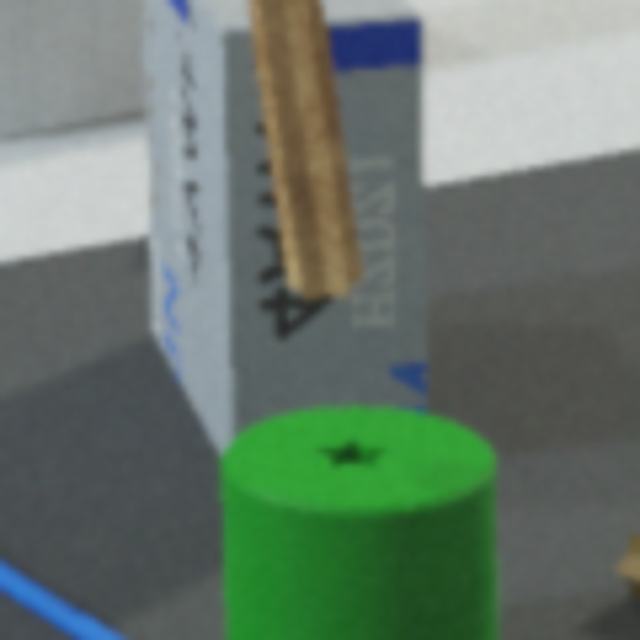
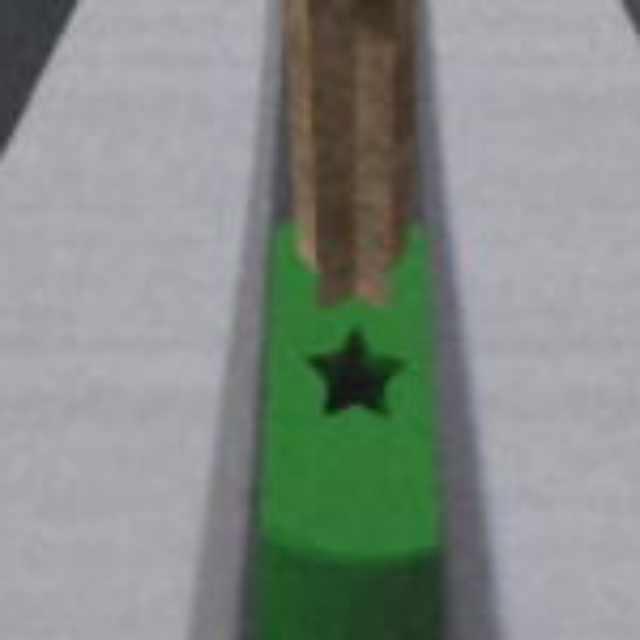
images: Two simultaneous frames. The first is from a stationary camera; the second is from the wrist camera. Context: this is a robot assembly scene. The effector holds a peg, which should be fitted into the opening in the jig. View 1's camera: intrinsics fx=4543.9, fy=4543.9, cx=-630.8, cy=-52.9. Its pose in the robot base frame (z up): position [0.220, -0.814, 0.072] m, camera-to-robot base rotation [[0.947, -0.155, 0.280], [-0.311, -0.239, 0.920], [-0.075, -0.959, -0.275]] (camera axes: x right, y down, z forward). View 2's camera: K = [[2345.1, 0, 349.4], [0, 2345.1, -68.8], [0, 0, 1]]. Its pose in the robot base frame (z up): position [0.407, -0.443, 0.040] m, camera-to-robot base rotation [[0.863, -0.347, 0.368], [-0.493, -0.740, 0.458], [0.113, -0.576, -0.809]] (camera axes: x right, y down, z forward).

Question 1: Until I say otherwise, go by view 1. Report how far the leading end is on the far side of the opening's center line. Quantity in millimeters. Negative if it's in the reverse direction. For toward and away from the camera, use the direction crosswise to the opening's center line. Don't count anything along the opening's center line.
-1.2
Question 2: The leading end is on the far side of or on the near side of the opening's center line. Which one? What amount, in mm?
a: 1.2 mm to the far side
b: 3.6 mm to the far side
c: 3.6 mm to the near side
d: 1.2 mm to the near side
d
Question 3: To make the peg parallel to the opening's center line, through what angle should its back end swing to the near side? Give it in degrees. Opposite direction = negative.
1
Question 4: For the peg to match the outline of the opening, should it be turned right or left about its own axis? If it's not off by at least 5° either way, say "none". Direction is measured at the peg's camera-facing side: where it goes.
none
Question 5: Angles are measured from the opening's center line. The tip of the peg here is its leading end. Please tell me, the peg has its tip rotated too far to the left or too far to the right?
Too far to the right.
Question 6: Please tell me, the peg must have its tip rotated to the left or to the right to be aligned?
To the left.
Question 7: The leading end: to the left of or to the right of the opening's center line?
left
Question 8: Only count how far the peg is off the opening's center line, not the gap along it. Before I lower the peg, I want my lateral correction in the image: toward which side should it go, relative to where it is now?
The right.
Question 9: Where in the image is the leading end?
(326, 287)
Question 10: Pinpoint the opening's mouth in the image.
(353, 454)
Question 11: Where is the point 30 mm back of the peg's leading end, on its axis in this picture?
(289, 36)
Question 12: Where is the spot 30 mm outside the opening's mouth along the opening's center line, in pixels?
(349, 208)
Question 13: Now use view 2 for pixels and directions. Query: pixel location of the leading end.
(353, 268)
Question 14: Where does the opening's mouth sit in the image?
(356, 375)
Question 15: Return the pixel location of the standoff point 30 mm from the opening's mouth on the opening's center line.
(405, 196)
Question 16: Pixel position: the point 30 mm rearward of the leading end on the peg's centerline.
(351, 44)
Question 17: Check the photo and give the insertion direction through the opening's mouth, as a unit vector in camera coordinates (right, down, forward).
[-0.11, 0.58, 0.81]
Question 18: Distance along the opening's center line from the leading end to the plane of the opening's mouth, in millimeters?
21.0 mm
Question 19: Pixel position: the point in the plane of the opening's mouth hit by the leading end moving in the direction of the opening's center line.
(323, 387)
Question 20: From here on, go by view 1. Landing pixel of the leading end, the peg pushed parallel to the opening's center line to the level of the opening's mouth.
(329, 458)
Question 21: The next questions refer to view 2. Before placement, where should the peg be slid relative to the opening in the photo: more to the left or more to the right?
It should be slid more to the right.
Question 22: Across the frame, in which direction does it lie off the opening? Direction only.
left
